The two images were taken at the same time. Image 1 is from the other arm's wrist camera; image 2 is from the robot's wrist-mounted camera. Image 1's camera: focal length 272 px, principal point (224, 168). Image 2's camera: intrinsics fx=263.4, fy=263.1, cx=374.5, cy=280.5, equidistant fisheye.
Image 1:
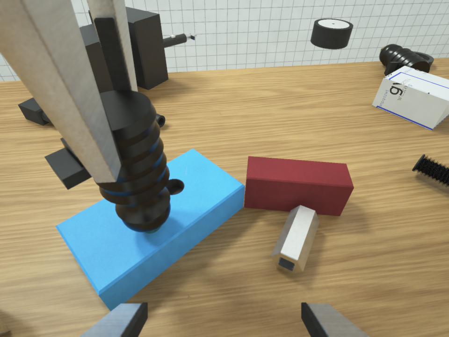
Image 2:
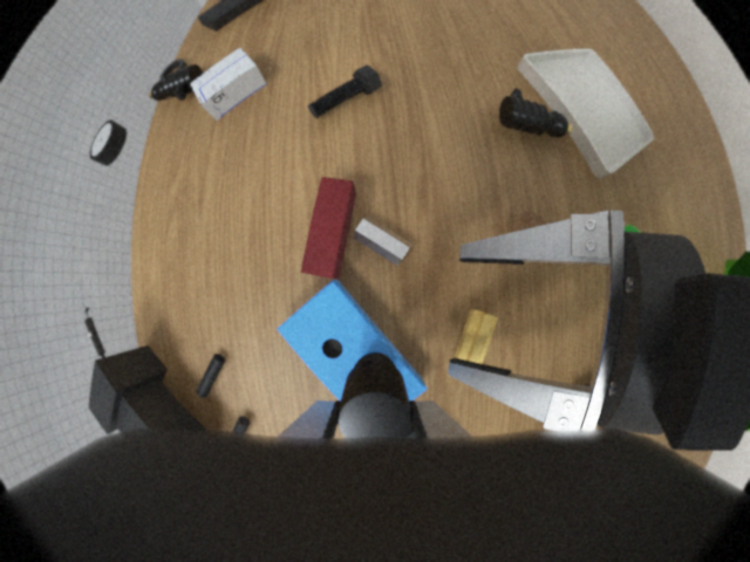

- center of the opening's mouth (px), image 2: (332, 348)
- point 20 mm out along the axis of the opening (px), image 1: (167, 155)
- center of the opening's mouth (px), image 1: (173, 186)

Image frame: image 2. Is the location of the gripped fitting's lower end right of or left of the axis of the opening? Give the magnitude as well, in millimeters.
right, 23 mm

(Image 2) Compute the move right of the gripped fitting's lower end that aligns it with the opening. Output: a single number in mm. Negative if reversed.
-23
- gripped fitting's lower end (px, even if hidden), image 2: (375, 364)

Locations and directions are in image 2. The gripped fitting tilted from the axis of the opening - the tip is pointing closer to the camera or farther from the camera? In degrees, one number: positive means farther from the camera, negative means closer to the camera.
-2
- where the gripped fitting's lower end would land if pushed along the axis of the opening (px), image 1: (151, 224)
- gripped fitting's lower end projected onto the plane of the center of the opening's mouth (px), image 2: (375, 364)

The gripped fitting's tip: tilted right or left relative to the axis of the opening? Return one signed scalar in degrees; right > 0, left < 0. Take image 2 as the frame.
0

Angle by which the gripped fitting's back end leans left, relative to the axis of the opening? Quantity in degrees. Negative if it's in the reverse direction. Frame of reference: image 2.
0

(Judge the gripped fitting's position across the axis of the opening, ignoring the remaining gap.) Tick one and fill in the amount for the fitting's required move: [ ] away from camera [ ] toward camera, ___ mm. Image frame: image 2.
Toward camera, 2 mm
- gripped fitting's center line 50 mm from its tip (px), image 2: (375, 413)
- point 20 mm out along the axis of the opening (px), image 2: (325, 360)
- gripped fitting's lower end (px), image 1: (151, 224)
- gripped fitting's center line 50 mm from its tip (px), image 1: (117, 128)

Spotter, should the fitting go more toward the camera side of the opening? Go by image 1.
No

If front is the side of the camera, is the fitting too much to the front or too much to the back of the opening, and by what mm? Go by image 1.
Too much to the front, 19 mm.
